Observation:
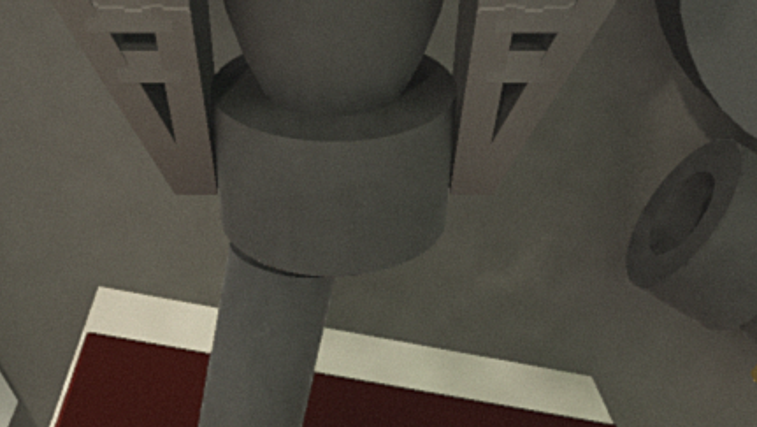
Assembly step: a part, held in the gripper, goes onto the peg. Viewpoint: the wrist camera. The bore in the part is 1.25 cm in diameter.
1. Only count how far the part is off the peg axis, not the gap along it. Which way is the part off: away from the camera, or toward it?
toward
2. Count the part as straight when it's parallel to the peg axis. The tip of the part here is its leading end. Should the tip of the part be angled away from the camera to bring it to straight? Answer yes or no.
no
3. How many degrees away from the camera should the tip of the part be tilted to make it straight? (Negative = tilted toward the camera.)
-11°
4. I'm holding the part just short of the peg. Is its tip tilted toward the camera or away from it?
Away from the camera.
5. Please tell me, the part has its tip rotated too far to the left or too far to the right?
Too far to the right.
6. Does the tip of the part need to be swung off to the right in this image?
No.
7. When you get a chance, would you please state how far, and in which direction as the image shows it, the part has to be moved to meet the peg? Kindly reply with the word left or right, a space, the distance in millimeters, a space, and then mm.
left 4 mm
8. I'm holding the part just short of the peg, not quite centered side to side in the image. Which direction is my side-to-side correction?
Leftward.
